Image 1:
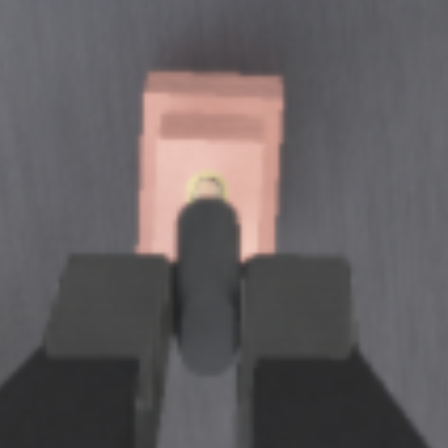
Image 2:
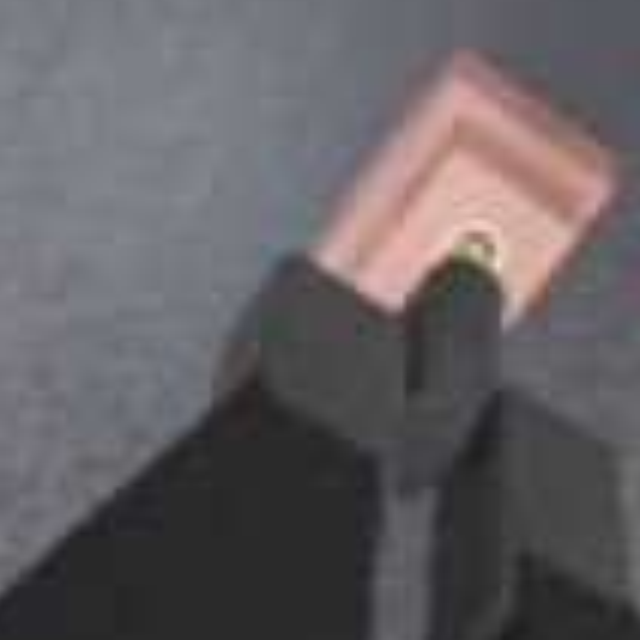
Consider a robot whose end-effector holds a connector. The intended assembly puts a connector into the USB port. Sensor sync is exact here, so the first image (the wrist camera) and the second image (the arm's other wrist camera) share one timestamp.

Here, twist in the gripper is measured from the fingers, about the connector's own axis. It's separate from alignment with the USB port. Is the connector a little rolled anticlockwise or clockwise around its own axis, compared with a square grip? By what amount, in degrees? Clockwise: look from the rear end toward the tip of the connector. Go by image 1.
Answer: 0.0 deg

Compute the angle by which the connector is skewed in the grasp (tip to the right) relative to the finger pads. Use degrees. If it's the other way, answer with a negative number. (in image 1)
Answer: -2.8
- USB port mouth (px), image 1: (206, 215)
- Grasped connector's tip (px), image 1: (207, 216)
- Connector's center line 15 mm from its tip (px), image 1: (208, 281)
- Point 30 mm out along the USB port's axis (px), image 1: (195, 360)
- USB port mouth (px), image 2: (450, 280)
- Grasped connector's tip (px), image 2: (448, 283)
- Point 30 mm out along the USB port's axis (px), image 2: (429, 484)
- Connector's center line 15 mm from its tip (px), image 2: (431, 372)
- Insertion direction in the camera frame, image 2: [-0.01, -0.22, 0.98]
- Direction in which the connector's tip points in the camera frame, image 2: [0.02, -0.20, 0.98]
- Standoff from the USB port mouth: 0.4 mm
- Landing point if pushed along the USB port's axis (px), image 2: (448, 281)
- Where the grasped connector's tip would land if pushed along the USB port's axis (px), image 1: (207, 214)

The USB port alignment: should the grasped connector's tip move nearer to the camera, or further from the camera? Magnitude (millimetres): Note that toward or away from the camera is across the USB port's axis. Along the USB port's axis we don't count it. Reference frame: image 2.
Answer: 0.1 mm nearer
